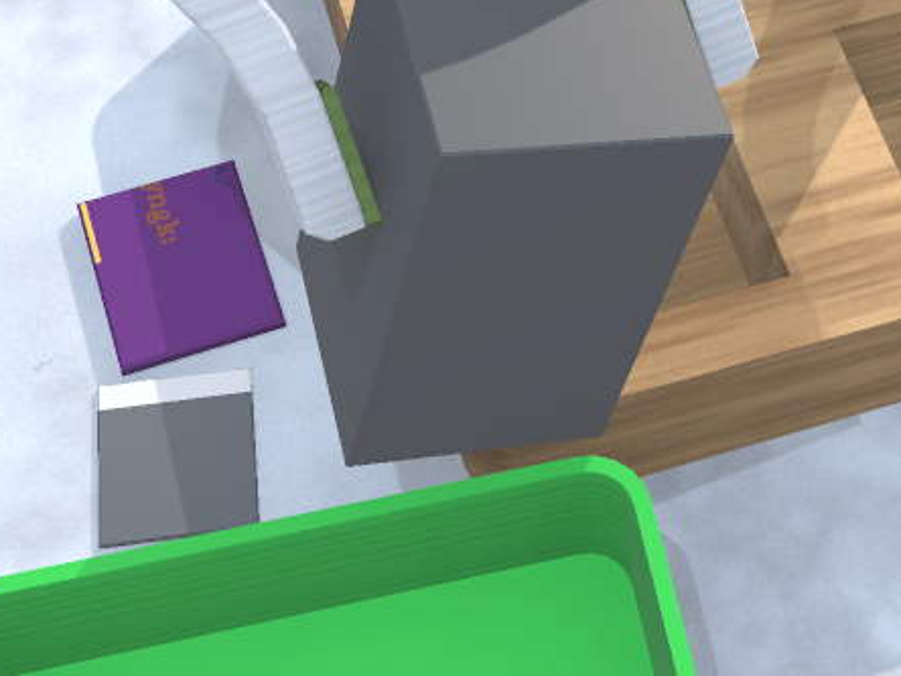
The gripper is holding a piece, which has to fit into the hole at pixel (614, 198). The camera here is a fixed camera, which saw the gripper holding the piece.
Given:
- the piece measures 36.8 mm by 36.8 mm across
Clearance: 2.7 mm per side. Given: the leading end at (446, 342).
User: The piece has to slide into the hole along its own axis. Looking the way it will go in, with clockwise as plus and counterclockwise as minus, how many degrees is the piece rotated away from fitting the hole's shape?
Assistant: +2°
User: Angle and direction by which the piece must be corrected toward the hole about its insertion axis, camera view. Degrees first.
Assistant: 2° counterclockwise
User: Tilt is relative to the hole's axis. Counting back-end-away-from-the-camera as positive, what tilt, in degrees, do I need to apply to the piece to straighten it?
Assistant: -4 degrees
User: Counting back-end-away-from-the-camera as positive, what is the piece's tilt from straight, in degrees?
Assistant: 4 degrees
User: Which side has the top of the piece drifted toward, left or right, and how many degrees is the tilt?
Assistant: Right, 14°
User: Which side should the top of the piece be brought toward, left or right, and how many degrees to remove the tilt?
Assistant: Left, 14°
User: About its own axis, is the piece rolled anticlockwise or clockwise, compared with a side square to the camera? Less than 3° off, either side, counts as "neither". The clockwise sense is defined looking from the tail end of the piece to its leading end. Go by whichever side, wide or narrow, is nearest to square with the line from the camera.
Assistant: Anticlockwise
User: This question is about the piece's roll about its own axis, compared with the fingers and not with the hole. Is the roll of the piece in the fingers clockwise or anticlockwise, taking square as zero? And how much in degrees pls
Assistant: Clockwise, 10°
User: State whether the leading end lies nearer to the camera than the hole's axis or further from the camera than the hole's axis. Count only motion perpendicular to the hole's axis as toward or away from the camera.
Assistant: Nearer
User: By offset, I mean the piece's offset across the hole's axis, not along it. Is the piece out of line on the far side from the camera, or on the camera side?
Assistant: On the camera side, 27.3 mm.
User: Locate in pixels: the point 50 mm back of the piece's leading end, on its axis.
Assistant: (520, 121)
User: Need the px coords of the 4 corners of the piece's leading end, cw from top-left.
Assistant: (295, 248), (537, 228), (600, 437), (345, 468)
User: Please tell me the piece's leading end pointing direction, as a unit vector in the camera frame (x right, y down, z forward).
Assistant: [-0.27, 0.65, 0.71]
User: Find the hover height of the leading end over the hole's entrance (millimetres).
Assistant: 6.3 mm
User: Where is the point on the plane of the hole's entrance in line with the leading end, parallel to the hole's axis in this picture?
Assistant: (448, 364)
